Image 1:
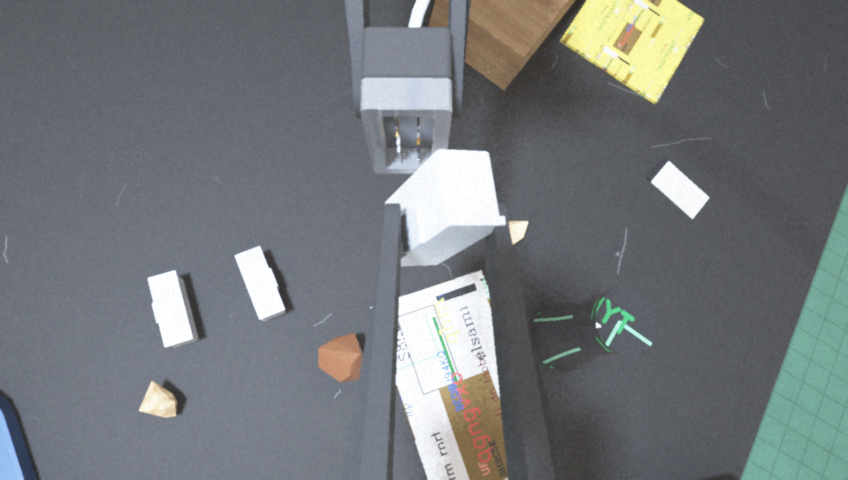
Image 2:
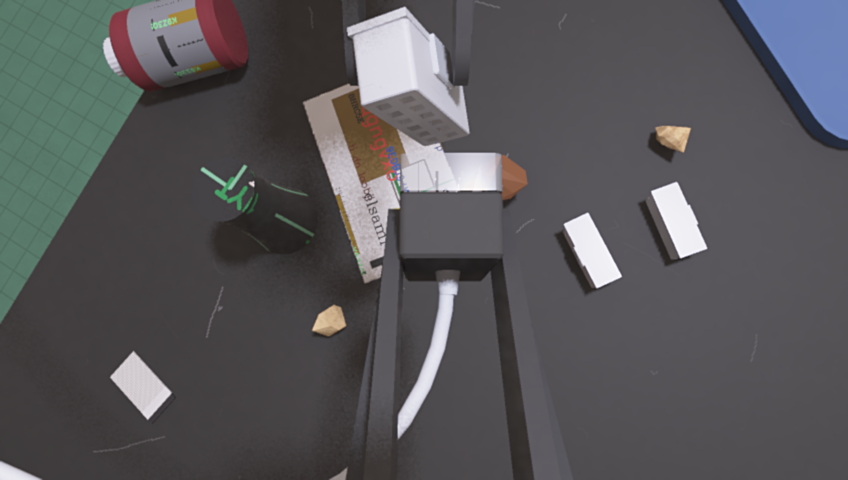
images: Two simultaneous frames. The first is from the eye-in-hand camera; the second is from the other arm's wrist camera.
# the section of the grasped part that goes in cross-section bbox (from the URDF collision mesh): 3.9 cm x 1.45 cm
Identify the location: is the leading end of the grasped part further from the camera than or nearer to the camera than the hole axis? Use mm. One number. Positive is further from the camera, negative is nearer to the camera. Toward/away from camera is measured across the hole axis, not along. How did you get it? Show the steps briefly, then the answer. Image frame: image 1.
Image 1: leading end at (432, 179), hole at (407, 145)
Image 2: leading end at (420, 121), hole at (447, 182)
Let g be the gap along the axis, d the offset away from image 1's camera, and s the offset to the right in image 1
s ≈ 7.0 mm
In image 1 it looks 8.9 mm out along the axis: 0.93 g + 0.38 d - 0.01 s = 8.9
In image 2 it looks 15.5 mm out along the axis: 0.96 g - 0.28 d + 0.01 s = 15.5
Solving: g = 13.4 mm, d = -9.2 mm
So: -9.2

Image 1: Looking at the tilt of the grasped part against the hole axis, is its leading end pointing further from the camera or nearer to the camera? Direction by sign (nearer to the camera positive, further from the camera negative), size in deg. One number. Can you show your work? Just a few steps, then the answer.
If it were straight, the grasped part would be seen about 71° from end-on
It's seen about 70° from end-on
Its back end leans 71 - 70 = 1° nearer to the camera, so its leading end points further from the camera
So: -1

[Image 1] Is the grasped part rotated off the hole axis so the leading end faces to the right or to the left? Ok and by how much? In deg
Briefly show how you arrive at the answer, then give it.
Leading end at (432, 179)
10 mm back along its center line: (437, 214)
If it were straight, that would be at (432, 214)
The difference has a component of 5.0 px to the right
At about 3.74 px/mm, that's 5.0 / 3.74 = 1.3 mm
Its back end leans asin(1.3 / 10) = 7° that way, so its leading end points to the left
So: 7 deg left

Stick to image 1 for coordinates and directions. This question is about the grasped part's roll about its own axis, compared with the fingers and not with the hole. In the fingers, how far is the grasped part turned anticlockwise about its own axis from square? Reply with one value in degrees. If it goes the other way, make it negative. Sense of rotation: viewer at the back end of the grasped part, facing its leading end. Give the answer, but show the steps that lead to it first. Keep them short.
Across its leading end, its midline runs from (407, 178) to (456, 179)
Square in the fingers, that would run from (406, 182) to (458, 176)
So it's rolled about 23° clockwise
So: -23

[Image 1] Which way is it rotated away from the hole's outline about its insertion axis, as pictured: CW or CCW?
CW

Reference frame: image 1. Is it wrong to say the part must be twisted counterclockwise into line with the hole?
No
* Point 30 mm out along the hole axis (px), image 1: (406, 246)
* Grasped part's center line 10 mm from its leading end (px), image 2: (415, 85)
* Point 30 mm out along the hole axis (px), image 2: (446, 77)
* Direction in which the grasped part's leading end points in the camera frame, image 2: [0.13, 0.98, -0.16]
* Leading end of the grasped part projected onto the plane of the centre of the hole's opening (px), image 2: (420, 172)
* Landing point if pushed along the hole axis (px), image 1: (432, 133)
